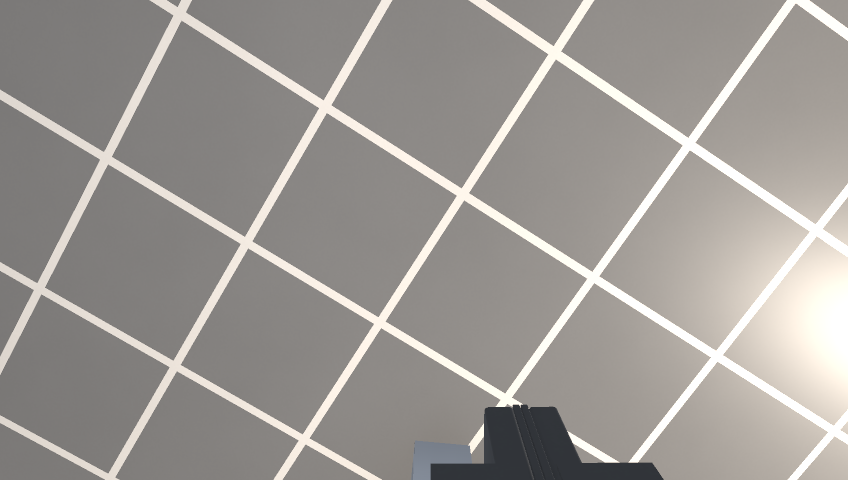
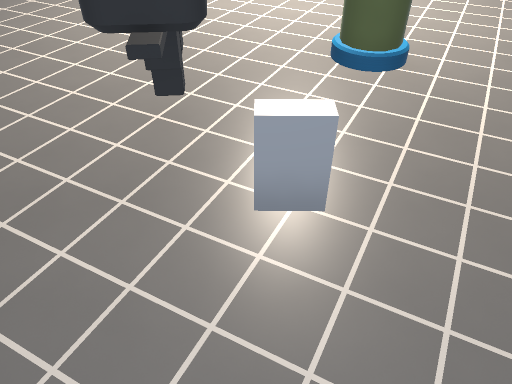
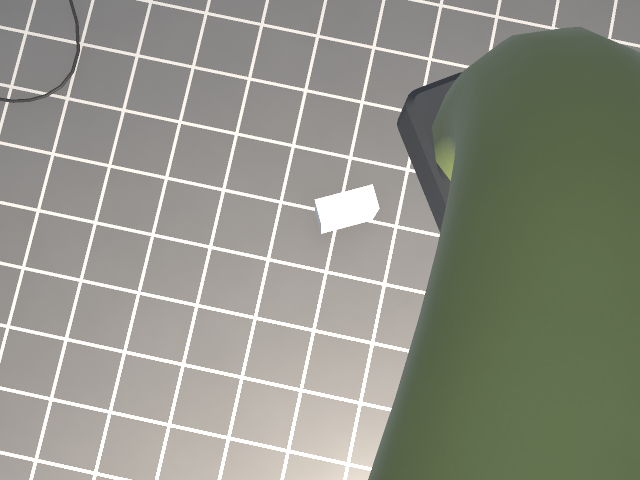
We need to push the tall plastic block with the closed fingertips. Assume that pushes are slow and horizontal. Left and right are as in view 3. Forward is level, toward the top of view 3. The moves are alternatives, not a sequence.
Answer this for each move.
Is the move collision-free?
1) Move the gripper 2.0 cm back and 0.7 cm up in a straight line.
Yes
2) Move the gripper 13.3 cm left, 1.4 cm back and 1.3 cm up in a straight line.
Yes
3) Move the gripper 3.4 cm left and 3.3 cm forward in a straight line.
Yes
